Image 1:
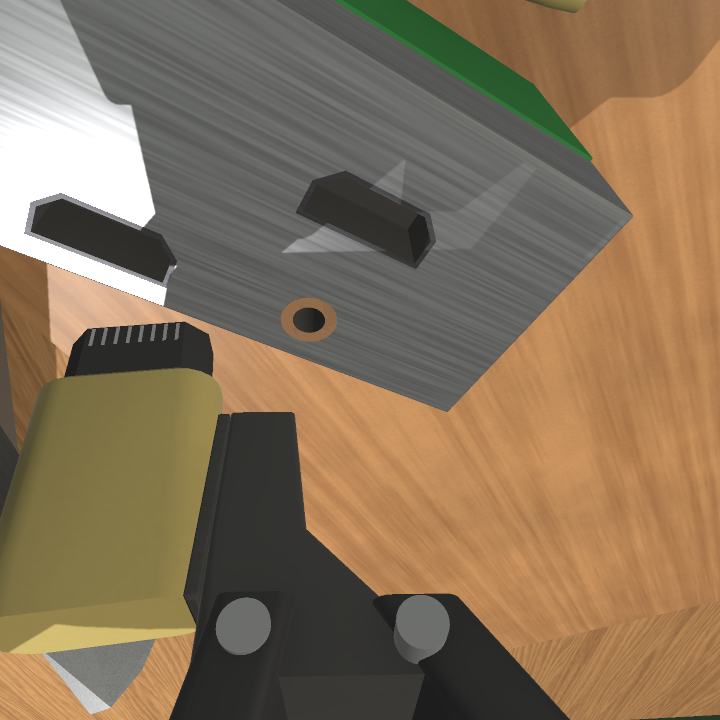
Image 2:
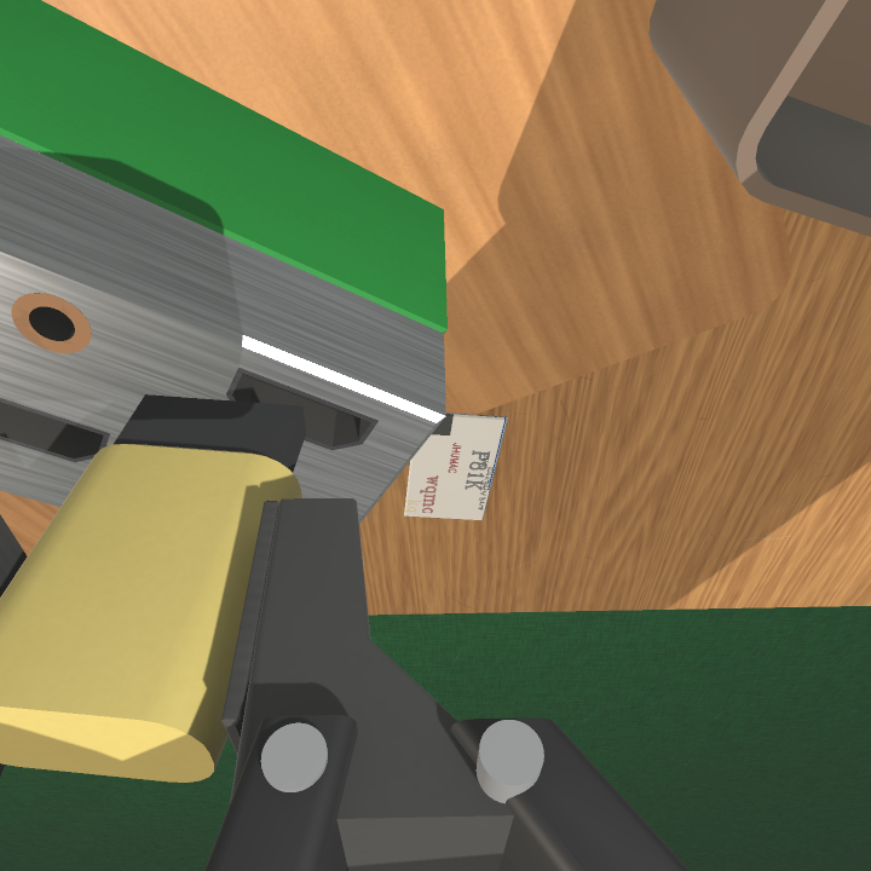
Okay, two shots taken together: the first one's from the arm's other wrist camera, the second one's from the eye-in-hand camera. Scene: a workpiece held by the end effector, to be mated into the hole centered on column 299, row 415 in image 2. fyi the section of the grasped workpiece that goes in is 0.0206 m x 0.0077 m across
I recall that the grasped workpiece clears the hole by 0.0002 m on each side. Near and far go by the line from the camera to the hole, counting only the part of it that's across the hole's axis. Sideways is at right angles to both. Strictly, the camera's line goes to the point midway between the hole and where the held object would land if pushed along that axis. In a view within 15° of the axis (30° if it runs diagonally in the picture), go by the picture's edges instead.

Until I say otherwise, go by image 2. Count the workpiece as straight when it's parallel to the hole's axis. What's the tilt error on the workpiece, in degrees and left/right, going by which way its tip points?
7° right
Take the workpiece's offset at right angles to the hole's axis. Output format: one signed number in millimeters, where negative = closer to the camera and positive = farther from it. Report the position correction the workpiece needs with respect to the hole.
8.6
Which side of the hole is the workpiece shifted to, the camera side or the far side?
The camera side, 8.6 mm.
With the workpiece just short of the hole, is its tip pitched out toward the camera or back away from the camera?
Back away from the camera
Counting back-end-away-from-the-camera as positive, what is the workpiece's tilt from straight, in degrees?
-3 degrees
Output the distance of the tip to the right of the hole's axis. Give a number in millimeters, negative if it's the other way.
-9.3
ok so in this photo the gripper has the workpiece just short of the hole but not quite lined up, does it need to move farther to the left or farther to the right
farther to the right
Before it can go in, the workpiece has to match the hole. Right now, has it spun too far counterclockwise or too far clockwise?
counterclockwise
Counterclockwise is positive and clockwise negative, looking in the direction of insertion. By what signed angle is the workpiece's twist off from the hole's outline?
+28°
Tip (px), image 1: (143, 341)
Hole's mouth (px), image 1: (105, 238)
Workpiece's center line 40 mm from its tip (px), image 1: (102, 596)
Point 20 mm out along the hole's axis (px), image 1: (63, 316)
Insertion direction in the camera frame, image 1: [-0.04, -0.68, 0.74]
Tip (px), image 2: (229, 422)
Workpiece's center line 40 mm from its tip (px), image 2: (92, 708)
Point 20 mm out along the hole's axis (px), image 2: (281, 518)
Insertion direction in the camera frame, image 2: [-0.01, -0.72, 0.69]
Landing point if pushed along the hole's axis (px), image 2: (246, 360)
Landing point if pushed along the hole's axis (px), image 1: (160, 294)
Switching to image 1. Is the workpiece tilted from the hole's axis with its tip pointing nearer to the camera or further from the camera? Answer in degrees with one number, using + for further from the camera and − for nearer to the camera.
-1
